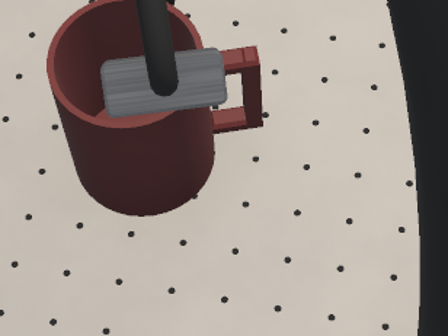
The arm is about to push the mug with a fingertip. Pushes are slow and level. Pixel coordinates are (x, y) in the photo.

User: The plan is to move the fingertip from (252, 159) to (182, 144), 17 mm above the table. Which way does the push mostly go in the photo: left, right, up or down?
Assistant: left

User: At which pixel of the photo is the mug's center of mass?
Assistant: (148, 114)

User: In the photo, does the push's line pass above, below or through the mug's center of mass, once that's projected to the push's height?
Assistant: Through it

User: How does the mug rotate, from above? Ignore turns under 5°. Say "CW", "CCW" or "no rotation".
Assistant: no rotation
